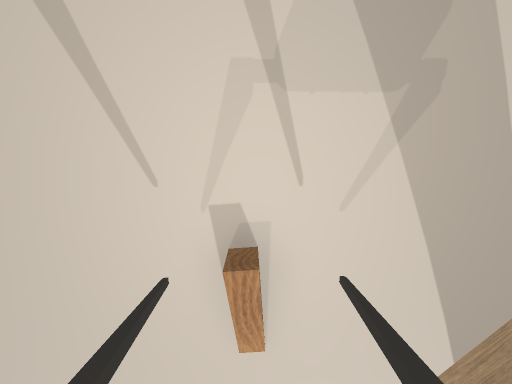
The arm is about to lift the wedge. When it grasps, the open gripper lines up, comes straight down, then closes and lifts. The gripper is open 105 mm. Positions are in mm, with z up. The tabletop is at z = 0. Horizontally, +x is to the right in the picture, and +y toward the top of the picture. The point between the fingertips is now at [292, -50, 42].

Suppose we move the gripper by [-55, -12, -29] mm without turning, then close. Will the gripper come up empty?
Yes.

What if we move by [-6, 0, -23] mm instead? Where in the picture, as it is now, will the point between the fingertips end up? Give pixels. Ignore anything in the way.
[245, 259]
